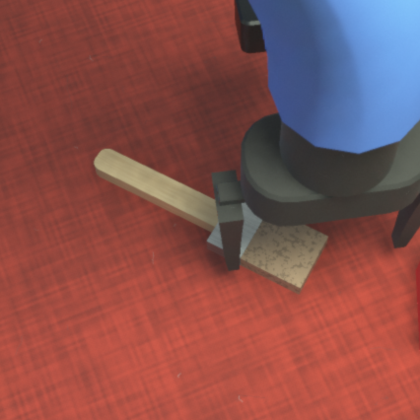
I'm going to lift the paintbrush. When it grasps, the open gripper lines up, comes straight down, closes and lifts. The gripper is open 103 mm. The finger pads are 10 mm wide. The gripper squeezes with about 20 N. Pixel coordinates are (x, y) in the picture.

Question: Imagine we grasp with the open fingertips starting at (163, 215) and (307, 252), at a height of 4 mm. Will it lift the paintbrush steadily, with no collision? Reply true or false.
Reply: false
